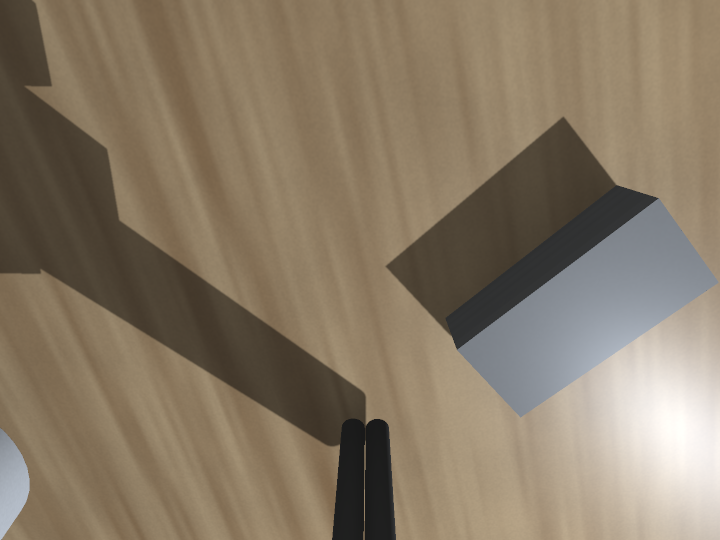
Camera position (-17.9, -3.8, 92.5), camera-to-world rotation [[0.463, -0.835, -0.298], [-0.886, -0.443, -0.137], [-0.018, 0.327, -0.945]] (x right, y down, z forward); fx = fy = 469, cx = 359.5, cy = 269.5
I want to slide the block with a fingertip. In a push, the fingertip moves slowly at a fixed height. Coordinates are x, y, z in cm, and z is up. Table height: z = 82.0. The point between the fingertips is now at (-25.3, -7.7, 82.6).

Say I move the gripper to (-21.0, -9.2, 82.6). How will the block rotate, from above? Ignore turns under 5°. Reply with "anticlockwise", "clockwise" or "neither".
neither

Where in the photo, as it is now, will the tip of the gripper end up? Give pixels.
(505, 343)

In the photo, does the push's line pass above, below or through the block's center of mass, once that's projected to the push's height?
Through it

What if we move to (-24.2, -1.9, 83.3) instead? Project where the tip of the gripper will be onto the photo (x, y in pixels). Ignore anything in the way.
(154, 331)

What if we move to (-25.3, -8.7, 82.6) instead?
(400, 462)
